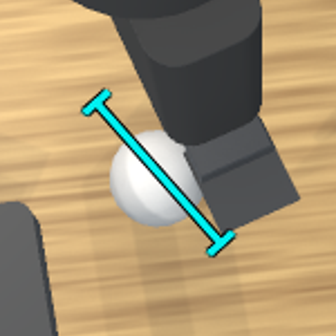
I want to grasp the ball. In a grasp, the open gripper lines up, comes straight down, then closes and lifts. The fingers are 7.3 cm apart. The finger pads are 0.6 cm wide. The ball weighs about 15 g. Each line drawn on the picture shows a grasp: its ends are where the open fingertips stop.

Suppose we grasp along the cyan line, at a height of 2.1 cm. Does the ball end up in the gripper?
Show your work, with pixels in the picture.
Open fingertips: (96, 102) and (220, 243)
Way in: clear.
The fingers overlap it by 1.5 cm from their tips.
Width at the pads: 3.4 cm
Once gripped, the pads press on it about 10° from head-on.
Weight: about 15 g
Center of mass: (157, 178), 0.1 cm horizontally from the middle of where it's gripped
The pads can hold that.
Answer: Yes.
